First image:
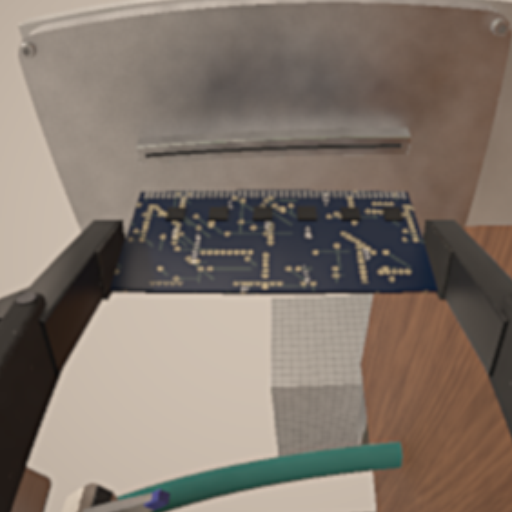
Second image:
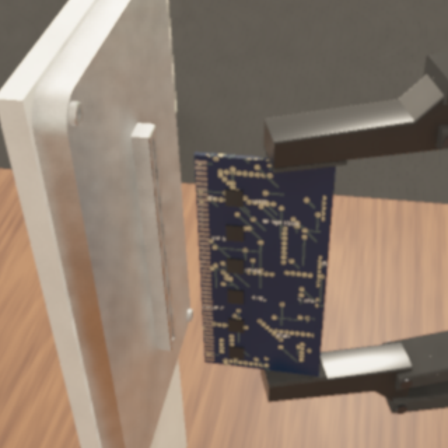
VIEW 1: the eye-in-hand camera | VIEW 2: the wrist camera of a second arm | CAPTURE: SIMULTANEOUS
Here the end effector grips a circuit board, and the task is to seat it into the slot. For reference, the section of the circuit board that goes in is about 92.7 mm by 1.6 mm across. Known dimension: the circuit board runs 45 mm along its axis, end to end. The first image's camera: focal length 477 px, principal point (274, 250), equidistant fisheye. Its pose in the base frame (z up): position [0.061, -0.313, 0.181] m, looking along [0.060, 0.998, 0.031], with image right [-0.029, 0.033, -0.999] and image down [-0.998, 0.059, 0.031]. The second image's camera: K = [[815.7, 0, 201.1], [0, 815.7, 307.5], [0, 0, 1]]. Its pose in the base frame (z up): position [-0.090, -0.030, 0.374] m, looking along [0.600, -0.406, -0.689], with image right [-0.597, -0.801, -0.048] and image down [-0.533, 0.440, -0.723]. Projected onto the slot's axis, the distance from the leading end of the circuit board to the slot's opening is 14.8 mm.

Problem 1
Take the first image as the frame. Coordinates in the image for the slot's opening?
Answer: (272, 148)
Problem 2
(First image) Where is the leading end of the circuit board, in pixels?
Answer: (274, 191)
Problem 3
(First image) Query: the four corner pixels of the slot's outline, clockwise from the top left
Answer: (149, 153), (396, 143), (396, 148), (150, 157)
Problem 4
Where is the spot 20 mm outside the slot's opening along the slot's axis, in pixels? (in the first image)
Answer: (272, 182)
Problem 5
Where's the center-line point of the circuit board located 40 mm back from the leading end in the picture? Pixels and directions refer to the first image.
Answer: (274, 280)
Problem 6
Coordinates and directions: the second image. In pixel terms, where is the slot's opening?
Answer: (164, 249)
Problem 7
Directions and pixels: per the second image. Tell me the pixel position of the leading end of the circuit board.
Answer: (199, 268)
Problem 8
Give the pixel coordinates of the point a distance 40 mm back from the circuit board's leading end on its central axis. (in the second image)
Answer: (313, 279)
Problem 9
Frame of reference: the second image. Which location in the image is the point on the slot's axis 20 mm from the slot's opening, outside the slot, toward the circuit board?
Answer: (218, 254)
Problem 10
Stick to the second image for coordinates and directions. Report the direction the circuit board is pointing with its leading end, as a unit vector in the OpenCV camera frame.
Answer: [-0.98, -0.11, 0.18]
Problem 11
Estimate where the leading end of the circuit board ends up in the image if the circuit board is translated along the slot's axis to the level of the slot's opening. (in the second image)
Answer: (159, 264)
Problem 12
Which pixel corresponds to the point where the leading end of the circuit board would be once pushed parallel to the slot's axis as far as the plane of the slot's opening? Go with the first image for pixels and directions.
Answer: (274, 166)
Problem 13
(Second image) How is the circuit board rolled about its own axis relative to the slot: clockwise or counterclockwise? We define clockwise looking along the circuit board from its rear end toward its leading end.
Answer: clockwise
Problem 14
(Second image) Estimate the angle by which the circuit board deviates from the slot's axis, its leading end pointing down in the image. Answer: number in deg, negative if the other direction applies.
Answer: 0
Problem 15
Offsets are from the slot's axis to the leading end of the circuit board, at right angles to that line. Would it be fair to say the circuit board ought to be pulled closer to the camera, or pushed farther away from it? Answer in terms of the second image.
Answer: pushed
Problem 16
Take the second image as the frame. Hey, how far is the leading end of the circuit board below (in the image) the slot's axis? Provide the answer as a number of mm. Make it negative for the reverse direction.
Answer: 5.3
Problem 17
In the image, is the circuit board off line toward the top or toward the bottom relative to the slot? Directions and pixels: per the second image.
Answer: Toward the bottom
